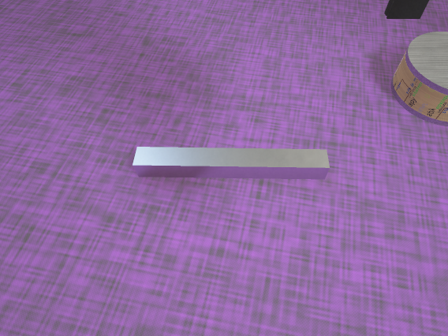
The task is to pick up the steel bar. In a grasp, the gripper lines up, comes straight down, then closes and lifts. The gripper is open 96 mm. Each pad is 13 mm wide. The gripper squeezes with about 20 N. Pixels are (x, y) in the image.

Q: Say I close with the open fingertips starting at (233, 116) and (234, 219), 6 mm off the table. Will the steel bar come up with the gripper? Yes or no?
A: Yes
